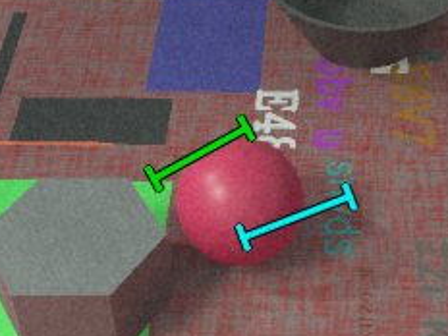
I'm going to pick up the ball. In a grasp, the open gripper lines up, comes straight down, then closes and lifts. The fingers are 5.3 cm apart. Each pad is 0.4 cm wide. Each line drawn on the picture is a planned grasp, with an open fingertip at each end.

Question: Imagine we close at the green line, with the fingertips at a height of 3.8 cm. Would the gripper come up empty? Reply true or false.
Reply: true
